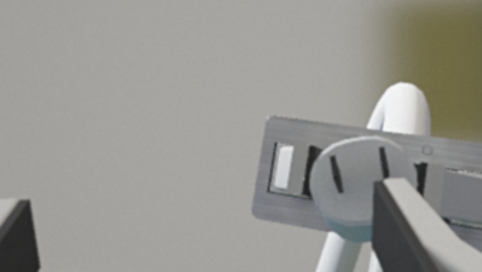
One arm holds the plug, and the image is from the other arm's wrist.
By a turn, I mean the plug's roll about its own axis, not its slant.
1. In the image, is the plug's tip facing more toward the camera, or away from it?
toward

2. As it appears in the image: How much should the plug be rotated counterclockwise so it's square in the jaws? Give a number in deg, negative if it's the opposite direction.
-19
